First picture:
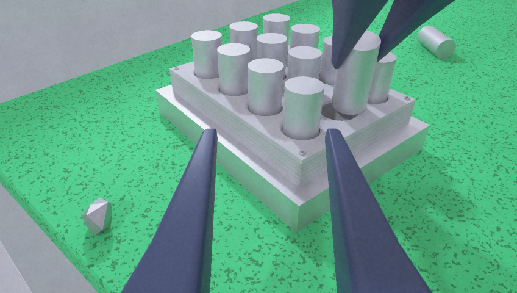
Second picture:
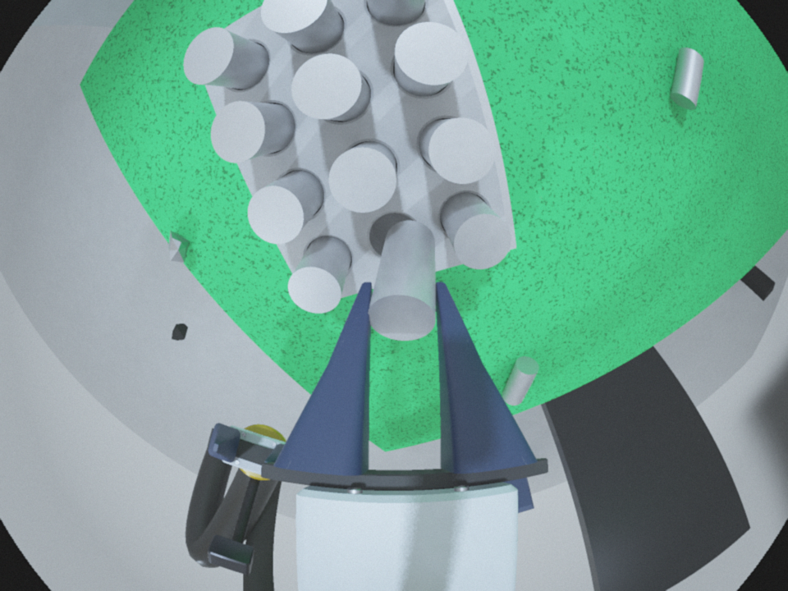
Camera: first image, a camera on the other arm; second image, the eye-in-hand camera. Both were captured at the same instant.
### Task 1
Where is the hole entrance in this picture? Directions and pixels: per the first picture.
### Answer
[338, 110]
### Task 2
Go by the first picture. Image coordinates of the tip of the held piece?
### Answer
[348, 103]
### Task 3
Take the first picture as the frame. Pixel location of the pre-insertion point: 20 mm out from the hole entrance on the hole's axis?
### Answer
[341, 89]
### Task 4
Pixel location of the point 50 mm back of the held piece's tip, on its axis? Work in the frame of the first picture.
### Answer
[358, 52]
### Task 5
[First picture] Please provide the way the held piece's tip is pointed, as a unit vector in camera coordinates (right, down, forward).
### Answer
[0.04, 0.68, 0.73]
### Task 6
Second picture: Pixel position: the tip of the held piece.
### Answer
[410, 242]
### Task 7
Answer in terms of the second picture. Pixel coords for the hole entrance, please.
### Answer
[394, 237]
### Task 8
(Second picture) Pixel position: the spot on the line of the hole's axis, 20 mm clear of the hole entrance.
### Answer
[394, 251]
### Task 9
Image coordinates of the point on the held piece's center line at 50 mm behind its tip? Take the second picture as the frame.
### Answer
[403, 302]
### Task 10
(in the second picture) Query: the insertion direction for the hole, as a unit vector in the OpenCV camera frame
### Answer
[0.00, -0.56, 0.83]
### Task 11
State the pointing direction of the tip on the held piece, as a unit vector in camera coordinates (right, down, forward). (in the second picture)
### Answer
[0.10, -0.68, 0.72]
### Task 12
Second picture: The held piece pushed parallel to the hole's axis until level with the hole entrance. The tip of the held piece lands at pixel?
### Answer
[409, 238]
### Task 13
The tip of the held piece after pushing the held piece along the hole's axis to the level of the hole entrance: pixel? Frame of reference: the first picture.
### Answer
[348, 108]
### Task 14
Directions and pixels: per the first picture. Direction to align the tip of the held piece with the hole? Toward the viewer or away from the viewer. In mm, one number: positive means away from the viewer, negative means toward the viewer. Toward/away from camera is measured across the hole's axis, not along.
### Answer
-4.7
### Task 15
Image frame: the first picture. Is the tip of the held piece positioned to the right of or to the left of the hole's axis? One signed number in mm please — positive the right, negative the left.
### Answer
7.7
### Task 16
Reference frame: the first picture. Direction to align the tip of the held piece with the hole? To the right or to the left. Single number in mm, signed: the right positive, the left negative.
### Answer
-7.7
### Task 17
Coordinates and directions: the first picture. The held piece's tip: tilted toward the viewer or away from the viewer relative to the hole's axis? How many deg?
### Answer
away, 11°
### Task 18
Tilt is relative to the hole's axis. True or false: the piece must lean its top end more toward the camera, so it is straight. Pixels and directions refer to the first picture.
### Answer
False
